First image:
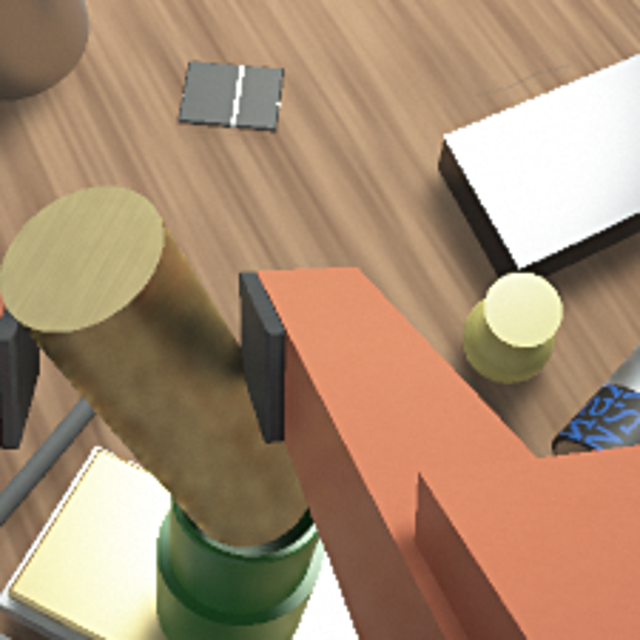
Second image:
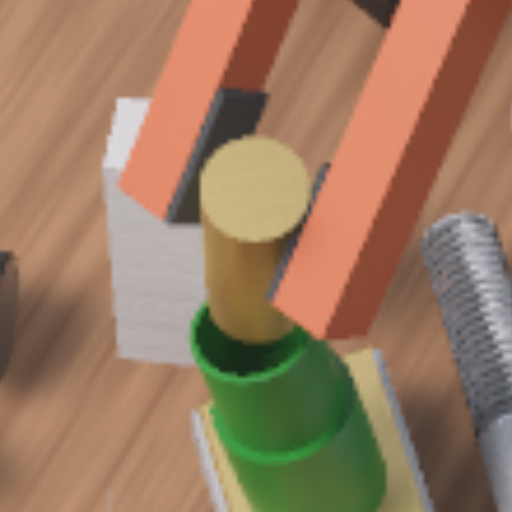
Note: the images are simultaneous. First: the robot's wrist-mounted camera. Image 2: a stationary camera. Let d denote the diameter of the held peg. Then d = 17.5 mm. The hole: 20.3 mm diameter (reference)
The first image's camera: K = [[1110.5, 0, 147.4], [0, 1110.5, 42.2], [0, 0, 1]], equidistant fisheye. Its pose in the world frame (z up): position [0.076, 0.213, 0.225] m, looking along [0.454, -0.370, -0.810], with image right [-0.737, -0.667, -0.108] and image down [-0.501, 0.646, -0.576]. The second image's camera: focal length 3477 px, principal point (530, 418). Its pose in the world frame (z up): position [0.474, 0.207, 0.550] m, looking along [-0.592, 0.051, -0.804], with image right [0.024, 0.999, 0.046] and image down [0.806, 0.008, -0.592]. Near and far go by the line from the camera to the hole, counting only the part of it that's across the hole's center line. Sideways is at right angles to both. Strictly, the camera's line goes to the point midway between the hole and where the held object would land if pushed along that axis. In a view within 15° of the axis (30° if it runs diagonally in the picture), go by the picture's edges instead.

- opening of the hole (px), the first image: (251, 489)
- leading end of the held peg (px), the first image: (250, 487)
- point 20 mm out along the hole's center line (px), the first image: (262, 426)
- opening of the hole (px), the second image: (252, 327)
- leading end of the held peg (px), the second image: (257, 295)
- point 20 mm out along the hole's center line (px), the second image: (224, 262)
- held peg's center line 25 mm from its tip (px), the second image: (256, 248)
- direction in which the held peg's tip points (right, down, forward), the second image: [-0.07, 0.27, 0.96]
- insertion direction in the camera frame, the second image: [0.17, 0.53, 0.83]
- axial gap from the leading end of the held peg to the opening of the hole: 7.4 mm
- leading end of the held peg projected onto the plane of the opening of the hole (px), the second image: (267, 318)
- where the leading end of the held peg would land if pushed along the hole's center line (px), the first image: (247, 508)
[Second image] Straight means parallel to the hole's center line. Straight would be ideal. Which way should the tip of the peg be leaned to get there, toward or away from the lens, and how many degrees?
Toward the lens, 21°
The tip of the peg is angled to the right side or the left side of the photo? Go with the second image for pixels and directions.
It is angled to the left side.
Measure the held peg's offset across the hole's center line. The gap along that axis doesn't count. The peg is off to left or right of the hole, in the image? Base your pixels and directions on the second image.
Right
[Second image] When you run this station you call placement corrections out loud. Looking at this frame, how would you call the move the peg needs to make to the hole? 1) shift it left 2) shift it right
1
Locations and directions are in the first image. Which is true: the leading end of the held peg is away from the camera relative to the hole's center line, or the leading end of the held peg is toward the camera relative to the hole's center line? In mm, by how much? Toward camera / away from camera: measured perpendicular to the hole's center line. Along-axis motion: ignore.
toward, 3.0 mm
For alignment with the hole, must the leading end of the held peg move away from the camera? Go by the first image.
yes
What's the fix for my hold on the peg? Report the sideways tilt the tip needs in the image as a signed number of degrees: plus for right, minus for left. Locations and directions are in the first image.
-21°
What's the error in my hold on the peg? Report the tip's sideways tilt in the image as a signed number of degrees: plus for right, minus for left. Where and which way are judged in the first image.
21°
